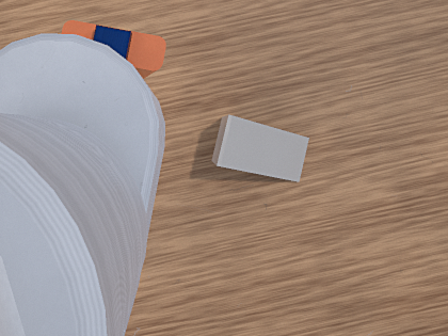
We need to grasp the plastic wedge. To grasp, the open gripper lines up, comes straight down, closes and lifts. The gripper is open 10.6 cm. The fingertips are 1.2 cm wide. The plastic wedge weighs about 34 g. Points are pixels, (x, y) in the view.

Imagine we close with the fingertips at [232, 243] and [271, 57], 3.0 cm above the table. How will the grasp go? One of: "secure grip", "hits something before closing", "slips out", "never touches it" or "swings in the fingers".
secure grip
